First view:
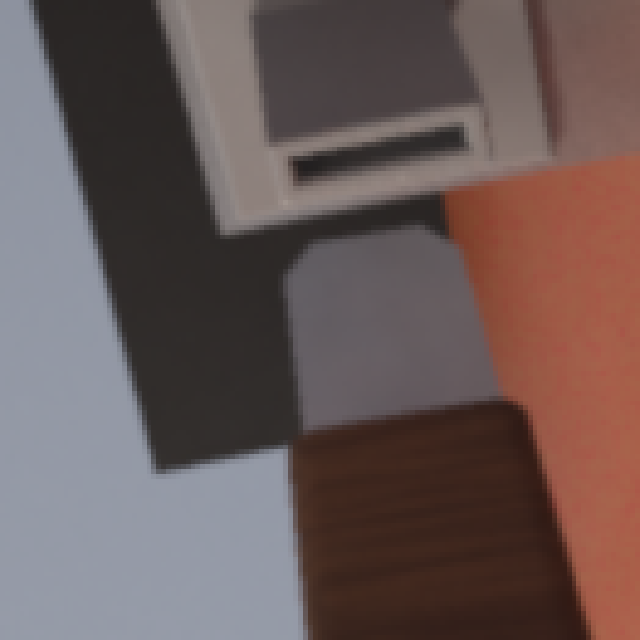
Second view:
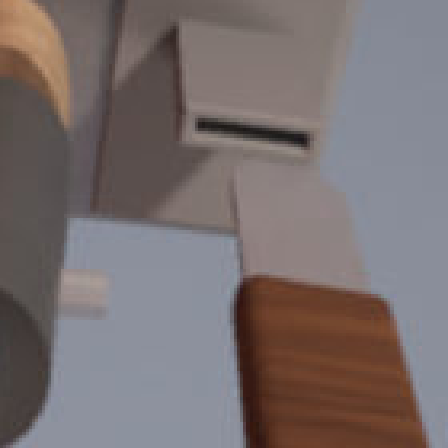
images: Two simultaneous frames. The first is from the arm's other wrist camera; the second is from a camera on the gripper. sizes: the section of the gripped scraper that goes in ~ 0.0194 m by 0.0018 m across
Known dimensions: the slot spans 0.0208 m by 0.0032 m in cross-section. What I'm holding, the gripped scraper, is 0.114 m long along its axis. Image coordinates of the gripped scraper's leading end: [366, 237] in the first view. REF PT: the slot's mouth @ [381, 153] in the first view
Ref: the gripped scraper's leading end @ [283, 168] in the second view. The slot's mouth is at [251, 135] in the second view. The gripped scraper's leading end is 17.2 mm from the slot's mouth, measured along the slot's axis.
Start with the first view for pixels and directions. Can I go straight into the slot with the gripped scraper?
Not yet. Shift the gripped scraper 3.9 mm right and 2.2 mm toward the camera. Then push it straight in.
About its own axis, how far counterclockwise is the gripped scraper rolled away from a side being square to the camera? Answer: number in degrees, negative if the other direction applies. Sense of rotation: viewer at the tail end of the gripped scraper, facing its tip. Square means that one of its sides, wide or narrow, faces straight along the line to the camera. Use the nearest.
-1
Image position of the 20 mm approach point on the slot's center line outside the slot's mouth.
[399, 224]
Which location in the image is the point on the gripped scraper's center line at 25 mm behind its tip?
[388, 343]
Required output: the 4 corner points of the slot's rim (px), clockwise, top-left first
[293, 159], [465, 124], [469, 147], [299, 182]
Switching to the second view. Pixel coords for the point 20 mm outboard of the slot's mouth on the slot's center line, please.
[259, 183]
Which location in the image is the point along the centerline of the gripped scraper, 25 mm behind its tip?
[297, 238]
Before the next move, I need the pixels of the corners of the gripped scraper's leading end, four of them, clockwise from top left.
[248, 159], [318, 172], [317, 177], [247, 164]
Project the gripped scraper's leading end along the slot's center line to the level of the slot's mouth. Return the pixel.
[274, 127]
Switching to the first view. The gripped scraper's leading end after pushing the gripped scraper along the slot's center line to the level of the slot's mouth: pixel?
[353, 176]
